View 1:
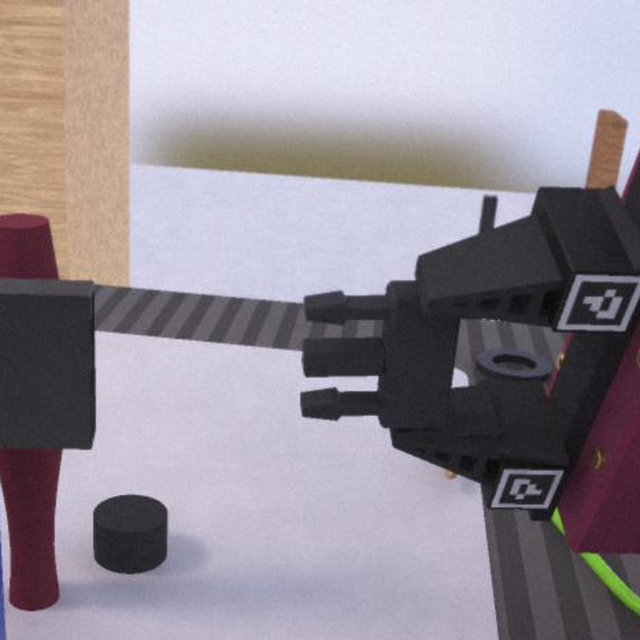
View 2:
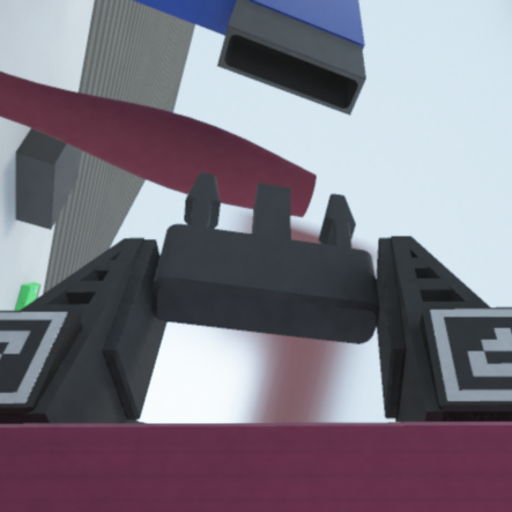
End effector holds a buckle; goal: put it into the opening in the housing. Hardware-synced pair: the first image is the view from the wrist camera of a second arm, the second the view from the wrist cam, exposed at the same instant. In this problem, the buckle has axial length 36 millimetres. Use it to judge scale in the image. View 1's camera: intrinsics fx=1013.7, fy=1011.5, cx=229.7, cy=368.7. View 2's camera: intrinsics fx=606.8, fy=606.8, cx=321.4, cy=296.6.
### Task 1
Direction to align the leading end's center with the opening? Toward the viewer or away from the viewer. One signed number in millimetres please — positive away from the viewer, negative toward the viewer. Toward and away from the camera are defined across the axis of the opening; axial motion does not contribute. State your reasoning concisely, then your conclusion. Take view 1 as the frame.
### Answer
View 1: leading end at (303, 357), opening at (93, 366)
View 2: leading end at (271, 198), opening at (292, 73)
Let g be the gap along the axis, d the offset away from view 1's camera, and s the offset downward in view 1
s ≈ -3.1 mm
In view 1 it looks 50.4 mm out along the axis: 1.0 g + 0.09 d = 50.4
In view 2 it looks 25.2 mm out along the axis: 0.36 g + 0.76 d - 0.54 s = 25.2
Solving: g = 49.7 mm, d = 7.4 mm
=> -7.4
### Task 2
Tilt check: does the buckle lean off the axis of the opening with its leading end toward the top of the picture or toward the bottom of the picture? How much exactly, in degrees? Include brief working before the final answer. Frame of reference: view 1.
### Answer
Leading end at (303, 357)
30 mm back along its center line: (426, 355)
If it were straight, that would be at (425, 360)
The difference has a component of 5.0 px toward the top of the picture
At about 4.09 px/mm, that's 5.0 / 4.09 = 1.2 mm
Its rear end leans asin(1.2 / 30) = 2° that way, so its leading end points toward the bottom of the picture
=> 2° down
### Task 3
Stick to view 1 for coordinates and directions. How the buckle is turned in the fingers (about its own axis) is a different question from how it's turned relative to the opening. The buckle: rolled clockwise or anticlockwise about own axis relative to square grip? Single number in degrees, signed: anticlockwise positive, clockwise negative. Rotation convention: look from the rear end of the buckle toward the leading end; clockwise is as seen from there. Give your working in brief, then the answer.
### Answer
Across its leading end, its midline runs from (301, 410) to (305, 301)
Square in the fingers, that would run from (299, 401) to (306, 310)
So it's rolled about 13° clockwise
=> -13
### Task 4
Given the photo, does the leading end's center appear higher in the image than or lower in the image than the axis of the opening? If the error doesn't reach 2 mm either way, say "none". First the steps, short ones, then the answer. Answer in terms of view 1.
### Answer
Leading end at (303, 357), opening at (93, 366)
Gap along the axis ≈ 49.9 mm
Pushed straight in, it lands at (96, 353)
Its miss has a component of 13.1 px toward the top of the picture
Scale that way ≈ 4.21 px/mm
Offset = 13.1 / 4.21 = 3.1 mm
=> Higher
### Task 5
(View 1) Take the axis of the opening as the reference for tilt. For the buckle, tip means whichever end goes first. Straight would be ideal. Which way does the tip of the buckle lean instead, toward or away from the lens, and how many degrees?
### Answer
Away from the lens, 2°
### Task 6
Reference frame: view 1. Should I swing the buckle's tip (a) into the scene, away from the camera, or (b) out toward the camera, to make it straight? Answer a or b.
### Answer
b
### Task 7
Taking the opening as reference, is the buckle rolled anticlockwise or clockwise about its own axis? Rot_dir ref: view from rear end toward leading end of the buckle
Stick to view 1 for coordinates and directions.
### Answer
Anticlockwise
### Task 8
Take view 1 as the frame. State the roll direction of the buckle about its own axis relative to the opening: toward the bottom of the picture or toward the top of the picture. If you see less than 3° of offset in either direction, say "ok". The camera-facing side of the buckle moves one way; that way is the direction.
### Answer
Down
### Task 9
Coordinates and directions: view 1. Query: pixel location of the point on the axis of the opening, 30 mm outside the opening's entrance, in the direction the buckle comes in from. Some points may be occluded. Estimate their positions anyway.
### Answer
(221, 368)
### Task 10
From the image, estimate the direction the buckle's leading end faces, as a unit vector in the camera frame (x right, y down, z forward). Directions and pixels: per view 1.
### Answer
[-1.00, 0.02, -0.02]
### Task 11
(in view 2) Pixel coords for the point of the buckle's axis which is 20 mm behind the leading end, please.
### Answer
(269, 256)
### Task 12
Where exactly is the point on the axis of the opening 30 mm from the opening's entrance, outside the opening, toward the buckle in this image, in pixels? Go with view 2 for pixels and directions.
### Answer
(286, 123)
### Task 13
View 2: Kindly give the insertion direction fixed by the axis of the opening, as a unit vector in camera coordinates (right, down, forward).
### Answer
[0.00, -0.66, 0.75]
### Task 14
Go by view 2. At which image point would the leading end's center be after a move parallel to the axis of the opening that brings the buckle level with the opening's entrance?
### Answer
(283, 99)
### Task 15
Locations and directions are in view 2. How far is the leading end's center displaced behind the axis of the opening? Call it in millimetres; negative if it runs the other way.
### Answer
7.5
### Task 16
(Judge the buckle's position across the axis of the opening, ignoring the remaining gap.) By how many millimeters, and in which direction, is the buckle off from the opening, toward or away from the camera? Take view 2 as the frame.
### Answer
7.5 mm away from the camera
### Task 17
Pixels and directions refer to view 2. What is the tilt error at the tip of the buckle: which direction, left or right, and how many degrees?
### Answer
Left, 3°
